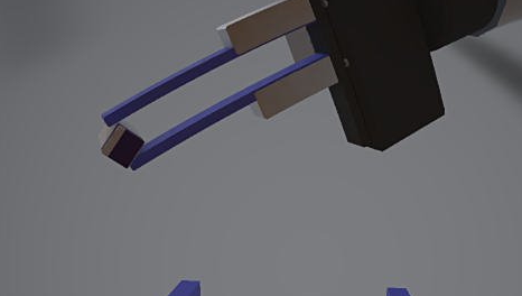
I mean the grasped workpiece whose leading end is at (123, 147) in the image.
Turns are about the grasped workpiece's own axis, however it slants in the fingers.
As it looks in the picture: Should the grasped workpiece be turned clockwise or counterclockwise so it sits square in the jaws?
Clockwise
